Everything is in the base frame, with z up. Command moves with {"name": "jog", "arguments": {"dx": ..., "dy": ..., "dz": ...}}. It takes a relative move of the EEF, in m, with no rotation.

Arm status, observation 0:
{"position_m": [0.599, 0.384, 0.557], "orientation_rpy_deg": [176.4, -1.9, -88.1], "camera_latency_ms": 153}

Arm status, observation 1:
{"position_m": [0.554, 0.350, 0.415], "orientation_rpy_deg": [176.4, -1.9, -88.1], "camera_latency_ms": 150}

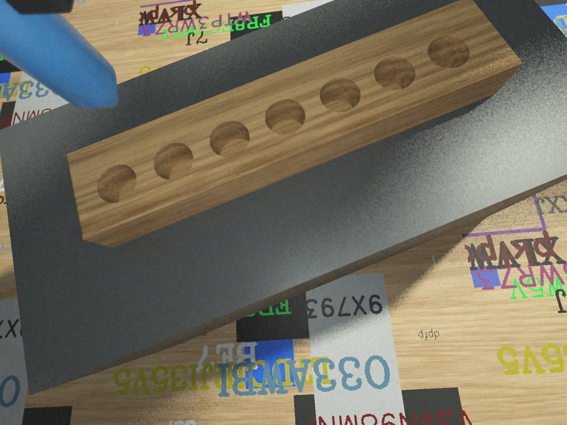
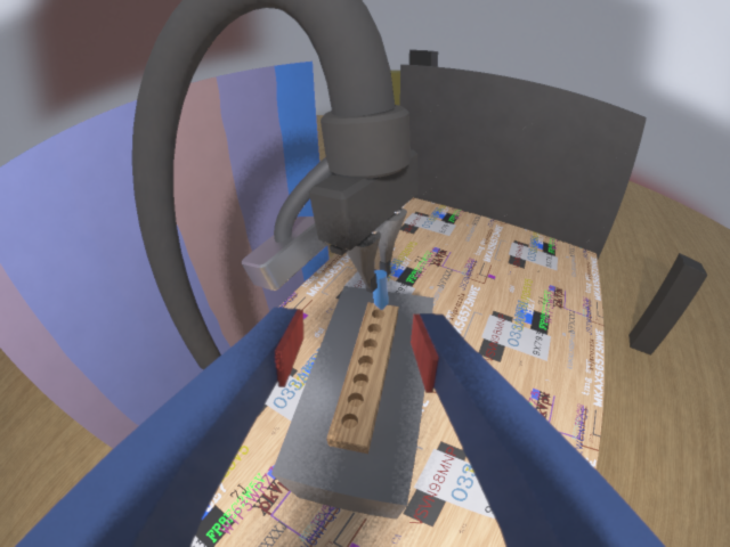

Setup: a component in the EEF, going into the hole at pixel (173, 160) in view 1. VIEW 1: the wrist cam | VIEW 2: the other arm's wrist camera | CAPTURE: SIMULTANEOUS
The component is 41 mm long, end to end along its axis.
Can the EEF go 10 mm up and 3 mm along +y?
{"name": "jog", "arguments": {"dx": 0.000, "dy": 0.003, "dz": 0.010}}
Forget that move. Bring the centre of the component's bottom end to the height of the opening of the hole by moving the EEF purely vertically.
{"name": "jog", "arguments": {"dx": 0.000, "dy": 0.000, "dz": -0.027}}
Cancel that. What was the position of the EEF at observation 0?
[0.599, 0.384, 0.557]
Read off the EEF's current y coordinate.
0.350 m
